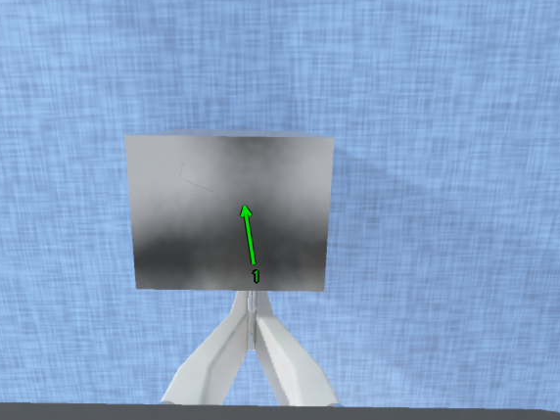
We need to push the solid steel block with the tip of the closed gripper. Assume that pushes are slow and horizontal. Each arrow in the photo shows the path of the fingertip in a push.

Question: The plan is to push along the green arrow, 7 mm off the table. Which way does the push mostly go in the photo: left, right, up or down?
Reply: up

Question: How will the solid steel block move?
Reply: It slides along with almost no turn.
